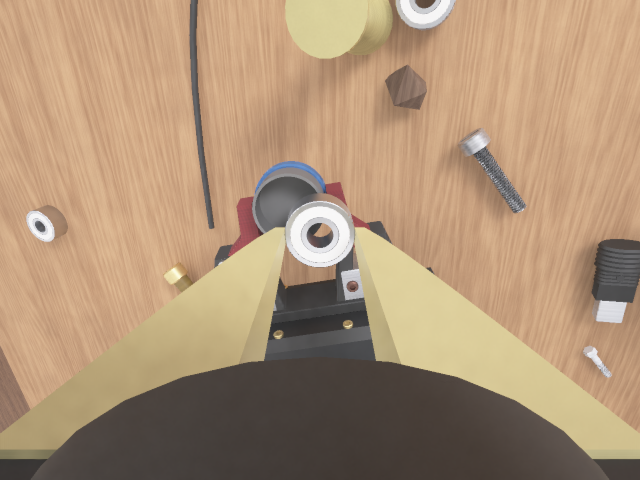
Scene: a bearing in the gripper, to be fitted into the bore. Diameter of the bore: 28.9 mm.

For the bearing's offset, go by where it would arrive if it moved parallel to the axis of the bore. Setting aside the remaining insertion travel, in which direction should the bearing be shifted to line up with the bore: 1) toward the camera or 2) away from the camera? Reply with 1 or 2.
1
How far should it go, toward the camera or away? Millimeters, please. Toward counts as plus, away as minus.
+5 mm
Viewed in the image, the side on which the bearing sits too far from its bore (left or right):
Right
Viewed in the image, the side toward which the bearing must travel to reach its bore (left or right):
Left
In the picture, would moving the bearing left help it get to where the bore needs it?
Yes
